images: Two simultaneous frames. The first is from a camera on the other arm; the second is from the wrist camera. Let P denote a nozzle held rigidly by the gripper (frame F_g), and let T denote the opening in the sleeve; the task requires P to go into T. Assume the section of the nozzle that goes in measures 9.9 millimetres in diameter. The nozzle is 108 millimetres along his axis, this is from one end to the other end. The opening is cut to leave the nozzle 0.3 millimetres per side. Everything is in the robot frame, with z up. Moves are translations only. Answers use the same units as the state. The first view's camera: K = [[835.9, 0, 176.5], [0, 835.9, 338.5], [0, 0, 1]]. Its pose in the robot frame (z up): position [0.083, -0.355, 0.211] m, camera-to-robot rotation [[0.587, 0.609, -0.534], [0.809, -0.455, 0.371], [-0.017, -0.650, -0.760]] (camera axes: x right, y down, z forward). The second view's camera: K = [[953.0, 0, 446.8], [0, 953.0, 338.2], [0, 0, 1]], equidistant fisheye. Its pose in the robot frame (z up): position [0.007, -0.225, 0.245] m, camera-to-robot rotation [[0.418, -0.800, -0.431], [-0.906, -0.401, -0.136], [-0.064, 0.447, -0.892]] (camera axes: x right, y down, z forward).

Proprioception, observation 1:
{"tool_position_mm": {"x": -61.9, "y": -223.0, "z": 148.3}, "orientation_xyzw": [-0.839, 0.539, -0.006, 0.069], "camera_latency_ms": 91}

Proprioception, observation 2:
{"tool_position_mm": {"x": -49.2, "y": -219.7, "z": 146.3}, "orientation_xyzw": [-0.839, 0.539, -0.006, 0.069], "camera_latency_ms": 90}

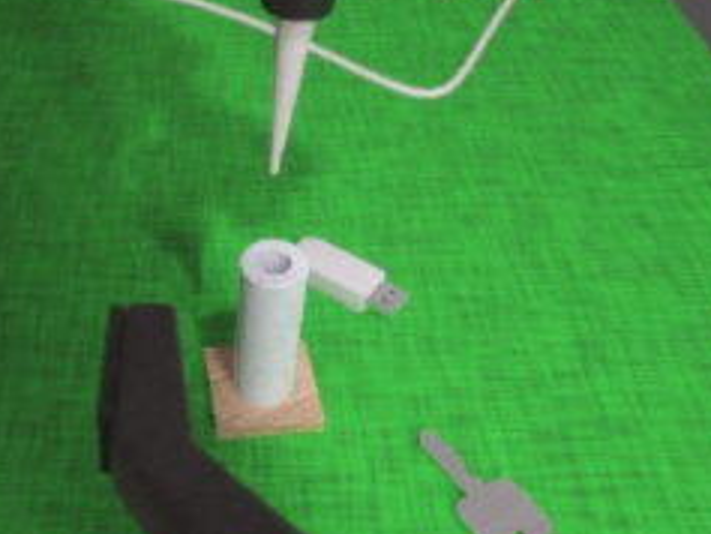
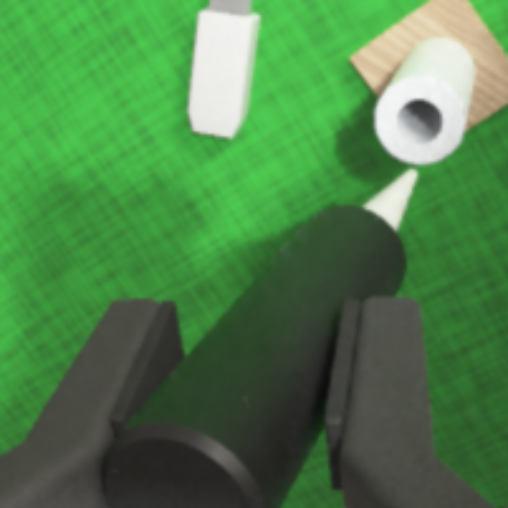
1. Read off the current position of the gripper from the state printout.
{"x": -49.2, "y": -219.7, "z": 146.3}
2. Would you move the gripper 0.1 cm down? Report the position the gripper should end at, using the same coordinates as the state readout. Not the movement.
{"x": -49.2, "y": -219.7, "z": 145.3}
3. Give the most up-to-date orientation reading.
[-0.839, 0.539, -0.006, 0.069]
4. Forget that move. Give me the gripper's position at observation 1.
{"x": -61.9, "y": -223.0, "z": 148.3}
